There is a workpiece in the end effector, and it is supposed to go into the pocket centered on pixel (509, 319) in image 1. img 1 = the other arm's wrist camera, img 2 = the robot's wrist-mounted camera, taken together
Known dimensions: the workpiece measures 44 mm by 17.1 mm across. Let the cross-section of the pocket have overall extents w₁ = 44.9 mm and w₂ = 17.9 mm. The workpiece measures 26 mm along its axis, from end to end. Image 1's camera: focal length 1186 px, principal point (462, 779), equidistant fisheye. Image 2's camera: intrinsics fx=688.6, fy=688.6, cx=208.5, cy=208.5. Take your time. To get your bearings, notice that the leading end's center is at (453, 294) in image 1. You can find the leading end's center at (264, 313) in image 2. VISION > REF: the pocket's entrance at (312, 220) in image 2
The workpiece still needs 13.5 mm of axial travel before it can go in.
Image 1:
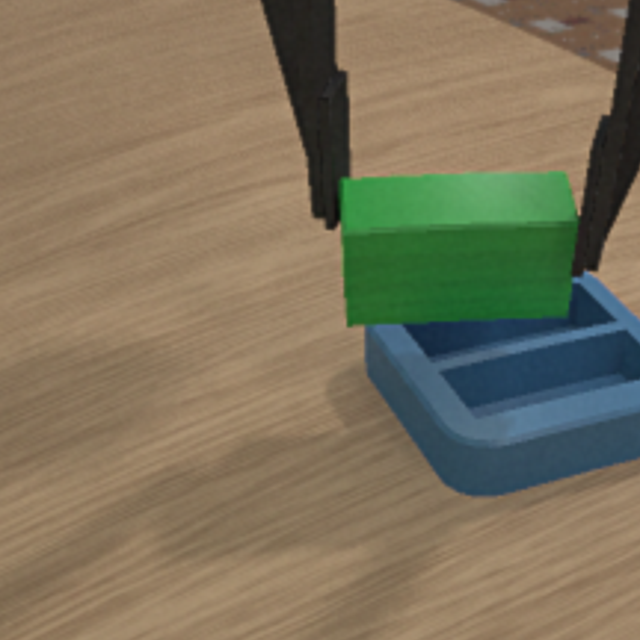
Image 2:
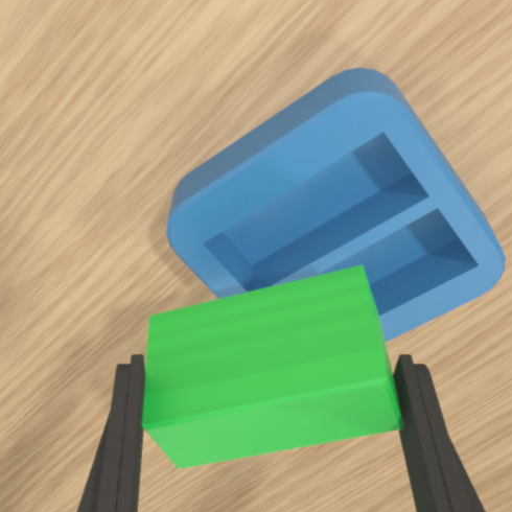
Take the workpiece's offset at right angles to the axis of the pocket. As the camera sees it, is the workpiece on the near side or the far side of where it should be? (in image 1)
the near side
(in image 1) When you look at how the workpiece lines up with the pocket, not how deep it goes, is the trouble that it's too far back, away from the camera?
No
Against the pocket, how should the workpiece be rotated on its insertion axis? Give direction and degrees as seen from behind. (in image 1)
Anticlockwise 18°
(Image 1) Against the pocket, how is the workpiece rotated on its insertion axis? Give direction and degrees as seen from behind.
Clockwise 18°
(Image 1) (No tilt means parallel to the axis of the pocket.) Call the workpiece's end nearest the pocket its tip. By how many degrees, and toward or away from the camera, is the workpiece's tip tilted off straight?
12 degrees, away from the camera.
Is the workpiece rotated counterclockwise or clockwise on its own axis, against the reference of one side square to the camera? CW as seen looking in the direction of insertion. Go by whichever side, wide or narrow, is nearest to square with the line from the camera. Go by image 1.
Counterclockwise
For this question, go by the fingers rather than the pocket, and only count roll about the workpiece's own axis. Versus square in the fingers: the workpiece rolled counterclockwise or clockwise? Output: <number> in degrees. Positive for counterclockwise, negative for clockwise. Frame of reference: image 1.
20
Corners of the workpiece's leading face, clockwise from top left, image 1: (346, 275), (550, 266), (562, 317), (350, 326)
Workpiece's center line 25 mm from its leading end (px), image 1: (458, 202)
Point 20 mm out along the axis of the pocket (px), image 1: (514, 241)
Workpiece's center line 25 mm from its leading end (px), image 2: (272, 424)
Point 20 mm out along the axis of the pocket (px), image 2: (318, 278)
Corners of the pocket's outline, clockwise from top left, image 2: (202, 243), (383, 131), (429, 196), (251, 296)
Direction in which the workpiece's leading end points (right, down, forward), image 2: [0.00, -0.68, 0.73]
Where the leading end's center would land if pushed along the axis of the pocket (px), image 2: (264, 274)
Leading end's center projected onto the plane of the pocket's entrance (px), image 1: (451, 347)
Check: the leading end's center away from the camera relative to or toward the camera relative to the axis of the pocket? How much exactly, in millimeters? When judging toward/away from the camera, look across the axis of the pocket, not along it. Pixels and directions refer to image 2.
Away, 13.4 mm
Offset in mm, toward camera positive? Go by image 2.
-13.4 mm
